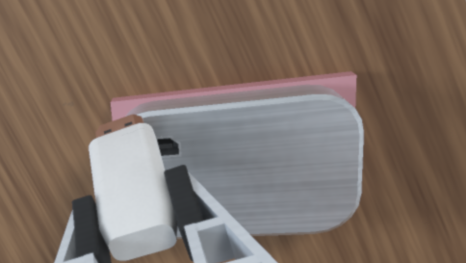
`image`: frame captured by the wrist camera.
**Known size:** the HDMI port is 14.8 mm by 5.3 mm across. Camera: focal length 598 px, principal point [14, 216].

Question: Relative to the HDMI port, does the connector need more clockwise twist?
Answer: Yes.
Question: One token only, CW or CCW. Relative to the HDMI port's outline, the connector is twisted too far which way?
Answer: CCW
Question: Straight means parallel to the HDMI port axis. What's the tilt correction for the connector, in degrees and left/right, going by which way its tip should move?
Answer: 19° right
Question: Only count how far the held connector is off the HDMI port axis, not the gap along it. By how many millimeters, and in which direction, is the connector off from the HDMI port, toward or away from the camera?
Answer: 4.4 mm toward the camera
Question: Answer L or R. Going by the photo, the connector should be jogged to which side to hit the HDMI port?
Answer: R
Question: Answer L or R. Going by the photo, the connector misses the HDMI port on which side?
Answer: L
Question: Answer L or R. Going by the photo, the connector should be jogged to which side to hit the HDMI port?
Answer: R
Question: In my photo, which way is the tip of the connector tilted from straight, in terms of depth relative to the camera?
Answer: Toward the camera
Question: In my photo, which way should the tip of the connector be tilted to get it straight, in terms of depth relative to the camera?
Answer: Away from the camera
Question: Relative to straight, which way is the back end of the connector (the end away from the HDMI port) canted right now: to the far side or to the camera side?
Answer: Far side
